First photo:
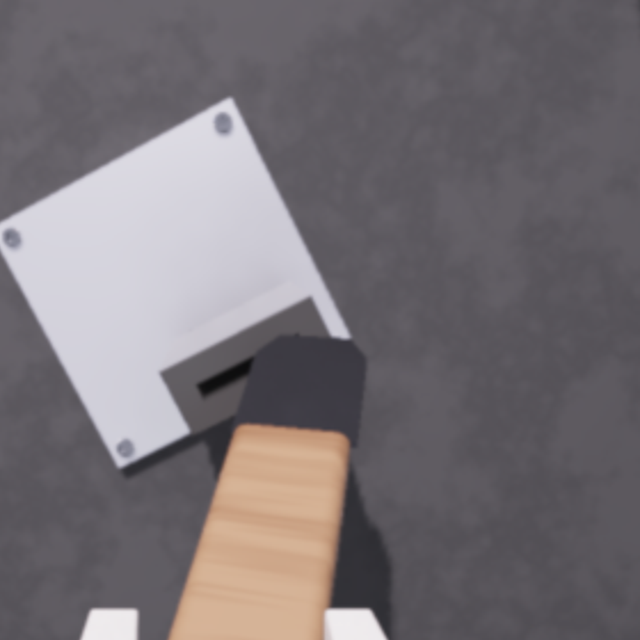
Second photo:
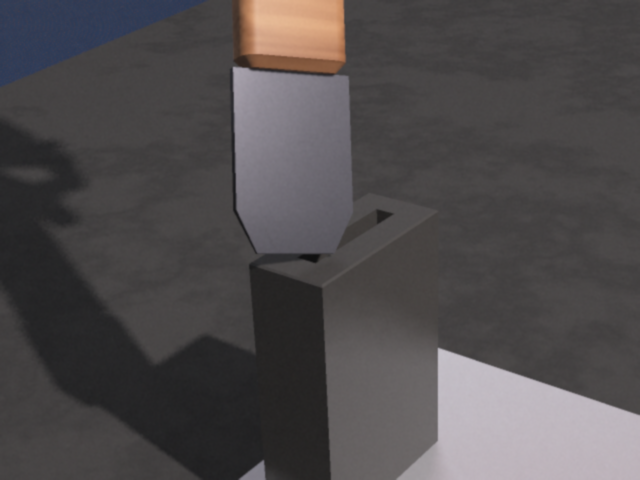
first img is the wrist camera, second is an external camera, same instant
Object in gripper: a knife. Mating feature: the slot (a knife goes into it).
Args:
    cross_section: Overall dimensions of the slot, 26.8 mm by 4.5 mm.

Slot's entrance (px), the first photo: [250, 367]
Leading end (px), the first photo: [315, 337]
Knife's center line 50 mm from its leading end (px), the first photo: [279, 496]
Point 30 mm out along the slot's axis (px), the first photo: [256, 393]
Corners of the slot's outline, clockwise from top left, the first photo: [195, 384], [298, 332], [306, 349], [204, 401]
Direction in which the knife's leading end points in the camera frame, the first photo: [0.26, -0.56, 0.78]
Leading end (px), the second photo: [295, 253]
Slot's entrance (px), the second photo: [347, 234]
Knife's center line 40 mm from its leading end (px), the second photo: [289, 44]
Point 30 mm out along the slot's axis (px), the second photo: [342, 90]
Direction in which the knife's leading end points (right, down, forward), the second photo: [0.03, 1.00, -0.08]
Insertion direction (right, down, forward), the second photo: [0.04, 0.90, 0.43]
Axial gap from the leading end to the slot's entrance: 3 mm
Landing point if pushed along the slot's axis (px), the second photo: [296, 266]
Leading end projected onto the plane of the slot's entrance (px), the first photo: [313, 336]
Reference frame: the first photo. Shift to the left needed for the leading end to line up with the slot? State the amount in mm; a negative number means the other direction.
14
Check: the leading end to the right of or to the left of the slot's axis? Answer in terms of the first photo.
Right
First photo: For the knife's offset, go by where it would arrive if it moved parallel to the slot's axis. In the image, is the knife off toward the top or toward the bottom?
Top
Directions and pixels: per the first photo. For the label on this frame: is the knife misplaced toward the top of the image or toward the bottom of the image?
Top
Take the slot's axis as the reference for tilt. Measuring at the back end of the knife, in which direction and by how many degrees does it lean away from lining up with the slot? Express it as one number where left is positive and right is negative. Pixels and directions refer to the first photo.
+13°
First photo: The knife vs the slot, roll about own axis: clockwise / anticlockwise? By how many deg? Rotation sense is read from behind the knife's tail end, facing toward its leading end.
Clockwise, 26°
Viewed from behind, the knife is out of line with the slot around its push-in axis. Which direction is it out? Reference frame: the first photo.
Clockwise
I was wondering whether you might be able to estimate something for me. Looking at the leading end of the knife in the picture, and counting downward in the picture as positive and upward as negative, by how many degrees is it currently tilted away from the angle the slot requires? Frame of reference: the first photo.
-27°
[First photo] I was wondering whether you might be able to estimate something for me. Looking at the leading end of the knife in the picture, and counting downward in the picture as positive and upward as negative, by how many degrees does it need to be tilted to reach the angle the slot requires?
+27°
